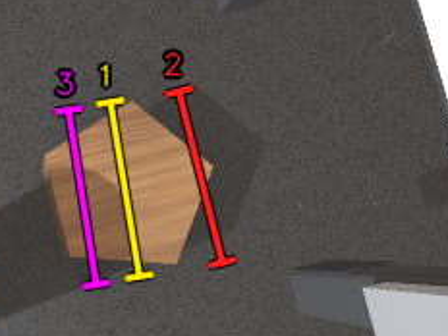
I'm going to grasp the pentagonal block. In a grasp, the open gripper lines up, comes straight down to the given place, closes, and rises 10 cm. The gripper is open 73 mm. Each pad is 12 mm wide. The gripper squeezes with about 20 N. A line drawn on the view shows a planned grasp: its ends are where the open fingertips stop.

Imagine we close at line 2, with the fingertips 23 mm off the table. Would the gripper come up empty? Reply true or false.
true
